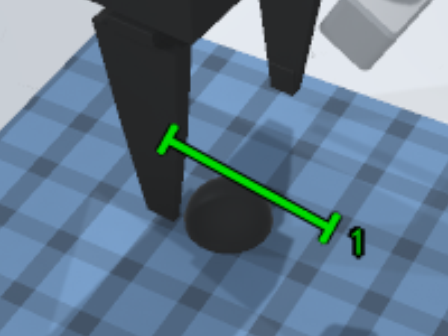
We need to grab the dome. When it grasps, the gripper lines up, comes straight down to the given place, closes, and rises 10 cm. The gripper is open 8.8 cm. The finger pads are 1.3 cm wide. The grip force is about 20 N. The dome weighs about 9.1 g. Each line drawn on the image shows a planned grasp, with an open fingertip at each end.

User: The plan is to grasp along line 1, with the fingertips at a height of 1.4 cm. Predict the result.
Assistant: It slips out of the fingers as they lift.
